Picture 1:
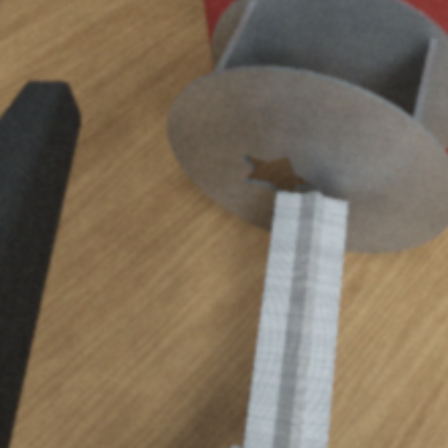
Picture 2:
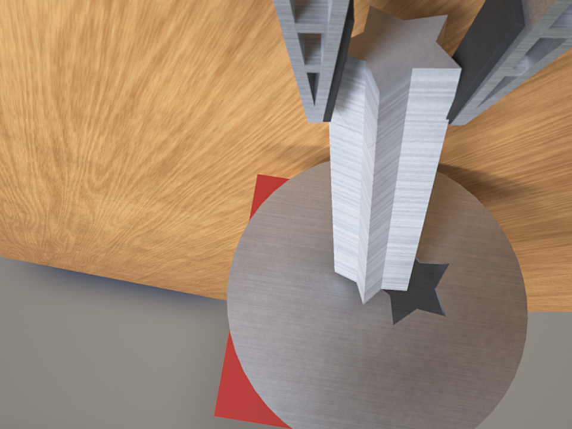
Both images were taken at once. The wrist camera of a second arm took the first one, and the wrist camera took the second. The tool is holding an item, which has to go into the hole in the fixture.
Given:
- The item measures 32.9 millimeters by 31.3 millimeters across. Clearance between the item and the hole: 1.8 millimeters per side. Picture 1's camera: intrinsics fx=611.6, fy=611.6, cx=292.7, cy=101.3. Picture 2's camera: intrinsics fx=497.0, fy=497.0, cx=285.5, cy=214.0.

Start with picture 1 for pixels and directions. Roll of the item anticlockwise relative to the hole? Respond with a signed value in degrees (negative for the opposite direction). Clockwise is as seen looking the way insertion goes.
8
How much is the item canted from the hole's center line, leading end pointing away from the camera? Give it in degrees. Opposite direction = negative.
-15
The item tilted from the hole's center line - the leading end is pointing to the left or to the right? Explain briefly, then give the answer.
Leading end at [311, 199]
50 mm back along its center line: [298, 311]
If it were straight, that would be at [278, 299]
The difference has a component of 24.3 px to the right
At about 2.34 px/mm, that's 24.3 / 2.34 = 10.4 mm
Its rear end leans asin(10.4 / 50) = 12° that way, so its leading end points to the left
Answer: Left
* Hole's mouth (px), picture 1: [275, 176]
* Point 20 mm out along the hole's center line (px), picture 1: [262, 212]
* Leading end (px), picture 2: [373, 270]
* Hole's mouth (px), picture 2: [411, 284]
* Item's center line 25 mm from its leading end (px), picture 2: [375, 243]
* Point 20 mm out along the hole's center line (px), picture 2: [423, 277]
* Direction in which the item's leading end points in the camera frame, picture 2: [0.10, 0.55, 0.83]
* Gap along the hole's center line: 5.8 mm
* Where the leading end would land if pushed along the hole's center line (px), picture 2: [370, 272]
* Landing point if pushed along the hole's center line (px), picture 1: [314, 189]
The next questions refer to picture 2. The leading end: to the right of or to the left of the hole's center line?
Left
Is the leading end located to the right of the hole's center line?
No
